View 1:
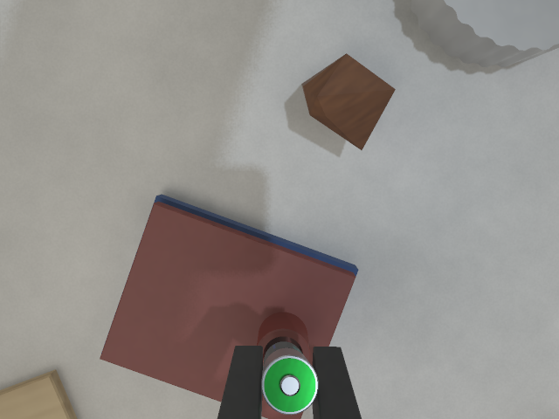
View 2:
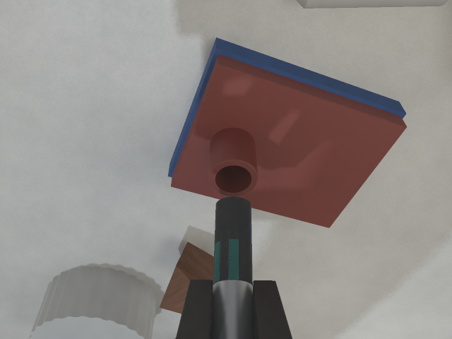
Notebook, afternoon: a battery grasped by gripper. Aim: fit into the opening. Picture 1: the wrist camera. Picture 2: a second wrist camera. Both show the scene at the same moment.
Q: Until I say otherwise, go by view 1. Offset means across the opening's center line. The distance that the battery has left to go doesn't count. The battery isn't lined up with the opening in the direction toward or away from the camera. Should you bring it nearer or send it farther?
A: Farther
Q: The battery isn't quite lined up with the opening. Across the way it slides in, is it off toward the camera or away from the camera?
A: toward
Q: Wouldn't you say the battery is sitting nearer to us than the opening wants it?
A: Yes
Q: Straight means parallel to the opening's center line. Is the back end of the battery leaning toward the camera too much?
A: Yes
